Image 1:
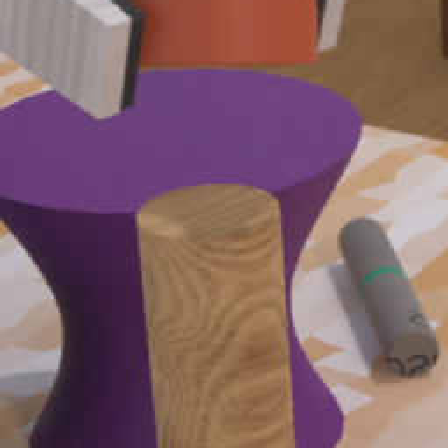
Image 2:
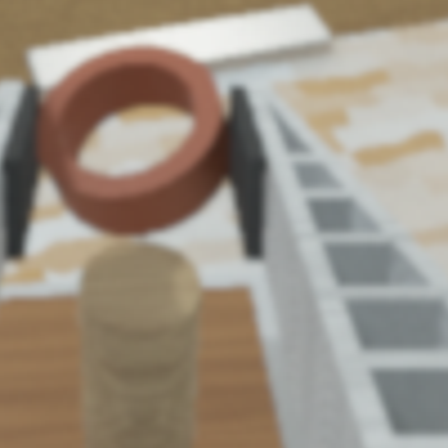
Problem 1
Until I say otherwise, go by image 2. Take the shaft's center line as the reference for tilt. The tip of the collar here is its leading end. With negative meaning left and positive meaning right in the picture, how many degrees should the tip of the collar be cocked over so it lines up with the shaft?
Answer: -13°

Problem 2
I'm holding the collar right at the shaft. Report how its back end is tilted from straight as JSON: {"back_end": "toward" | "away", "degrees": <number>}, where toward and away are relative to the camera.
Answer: {"back_end": "toward", "degrees": 13}

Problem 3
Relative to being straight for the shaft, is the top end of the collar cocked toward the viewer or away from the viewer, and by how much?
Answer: Toward the viewer, 13°

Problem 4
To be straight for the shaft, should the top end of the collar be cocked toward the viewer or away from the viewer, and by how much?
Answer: Away from the viewer, 13°

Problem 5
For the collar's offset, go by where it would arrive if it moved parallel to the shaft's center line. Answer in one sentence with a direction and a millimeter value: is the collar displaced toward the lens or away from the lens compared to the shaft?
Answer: It is displaced 4.1 mm away from the lens.

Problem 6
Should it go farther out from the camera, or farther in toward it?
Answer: Farther in toward the camera, 4.1 mm.

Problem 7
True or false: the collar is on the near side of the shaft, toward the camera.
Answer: False
